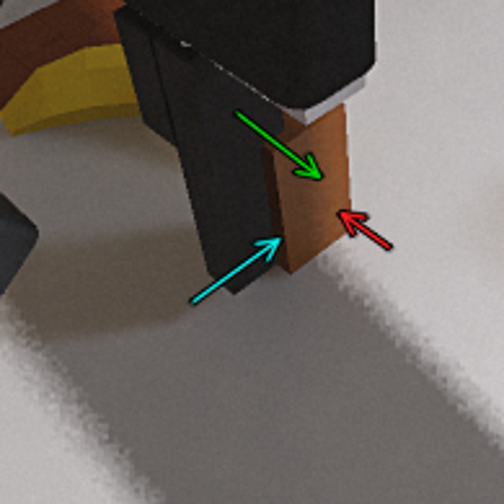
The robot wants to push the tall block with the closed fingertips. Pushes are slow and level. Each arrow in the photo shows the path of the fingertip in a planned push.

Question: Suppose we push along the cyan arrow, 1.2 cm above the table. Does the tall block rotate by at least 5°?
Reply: No
